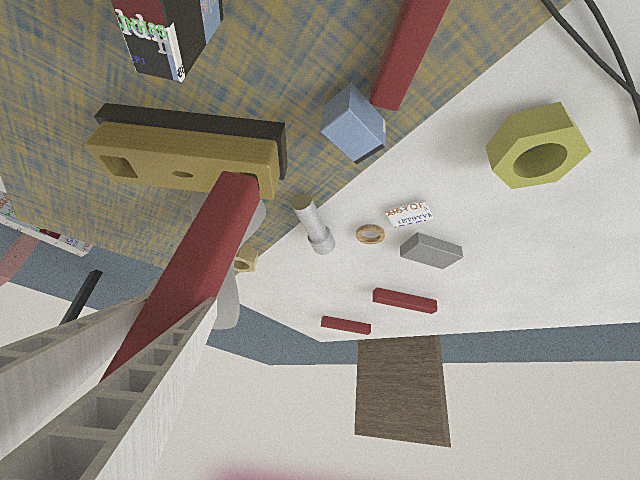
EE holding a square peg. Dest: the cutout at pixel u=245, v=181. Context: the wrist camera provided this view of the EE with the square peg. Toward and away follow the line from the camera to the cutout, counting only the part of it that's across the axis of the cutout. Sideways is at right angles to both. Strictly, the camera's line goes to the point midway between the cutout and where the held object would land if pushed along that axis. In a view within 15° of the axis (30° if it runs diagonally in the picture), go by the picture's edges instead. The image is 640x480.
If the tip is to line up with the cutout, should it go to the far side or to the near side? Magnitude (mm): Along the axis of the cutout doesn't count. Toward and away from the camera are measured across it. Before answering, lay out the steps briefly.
Tip at [241, 186], cutout at [245, 181]
Gap along the axis ≈ 37.2 mm
Pushed straight in, it lands at [260, 130]
Its miss has a component of 53.1 px to the near side
Scale that way ≈ 1.31 px/mm
Offset = 53.1 / 1.31 = 40.5 mm
Answer: far side, 40.5 mm
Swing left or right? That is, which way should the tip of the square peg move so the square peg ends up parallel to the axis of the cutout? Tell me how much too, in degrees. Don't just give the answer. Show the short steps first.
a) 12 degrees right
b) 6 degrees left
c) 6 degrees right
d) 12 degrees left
Tip at [241, 186]
50 mm back along its center line: [185, 295]
If it were straight, that would be at [202, 299]
The difference has a component of 17.7 px left
At about 3.22 px/mm, that's 17.7 / 3.22 = 5.5 mm
Its rear end leans asin(5.5 / 50) = 6° that way, so its tip points right
Answer: b
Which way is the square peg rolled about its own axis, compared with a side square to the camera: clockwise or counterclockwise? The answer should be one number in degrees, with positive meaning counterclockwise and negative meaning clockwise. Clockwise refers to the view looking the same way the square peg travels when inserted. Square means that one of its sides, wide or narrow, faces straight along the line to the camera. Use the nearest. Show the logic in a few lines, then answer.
Across its tip, its midline runs from [224, 183] to [258, 190]
Square to the camera, that would run from [224, 177] to [258, 195]
So it's rolled about 27° counterclockwise
Answer: 27
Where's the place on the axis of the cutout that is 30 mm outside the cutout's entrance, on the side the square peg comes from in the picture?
[232, 222]
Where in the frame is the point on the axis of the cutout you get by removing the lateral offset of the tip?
[228, 233]
